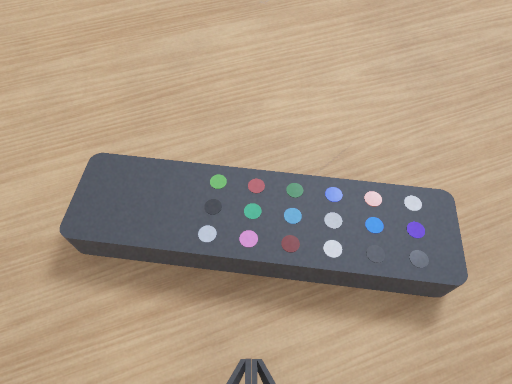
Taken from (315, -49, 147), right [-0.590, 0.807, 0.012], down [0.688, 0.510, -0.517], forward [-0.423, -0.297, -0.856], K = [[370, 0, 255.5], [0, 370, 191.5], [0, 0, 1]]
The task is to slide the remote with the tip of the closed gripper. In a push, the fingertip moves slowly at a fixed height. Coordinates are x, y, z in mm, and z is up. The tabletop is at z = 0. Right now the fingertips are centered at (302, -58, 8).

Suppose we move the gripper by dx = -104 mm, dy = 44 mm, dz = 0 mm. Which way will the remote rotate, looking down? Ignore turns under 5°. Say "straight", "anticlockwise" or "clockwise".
anticlockwise

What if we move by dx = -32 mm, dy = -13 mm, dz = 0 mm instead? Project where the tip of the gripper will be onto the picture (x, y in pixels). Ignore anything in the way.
(273, 271)

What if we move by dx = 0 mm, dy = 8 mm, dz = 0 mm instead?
(269, 379)
